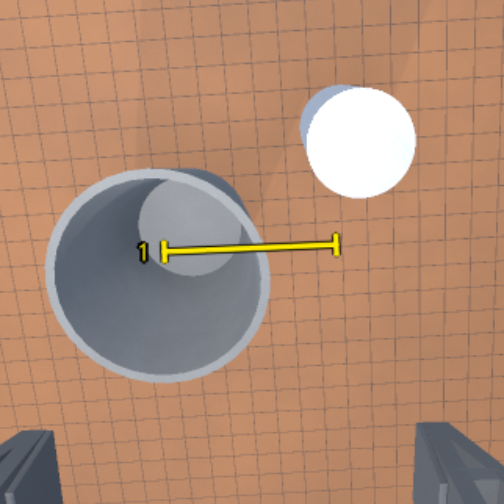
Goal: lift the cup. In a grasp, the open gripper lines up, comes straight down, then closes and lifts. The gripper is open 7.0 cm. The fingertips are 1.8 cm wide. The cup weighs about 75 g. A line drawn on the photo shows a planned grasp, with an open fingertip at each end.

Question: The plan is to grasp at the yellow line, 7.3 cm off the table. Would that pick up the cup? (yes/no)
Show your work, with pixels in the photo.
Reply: Open fingertips: (164, 251) and (336, 244)
Way in: clear.
The fingers overlap it by 2.2 cm from their tips.
Width at the pads: 0.8 cm
Once gripped, the pads press on it about 15° from head-on.
Weight: about 75 g
Center of mass: (178, 247), 3.9 cm horizontally from the middle of where it's gripped
The pads can hold that.
Answer: yes
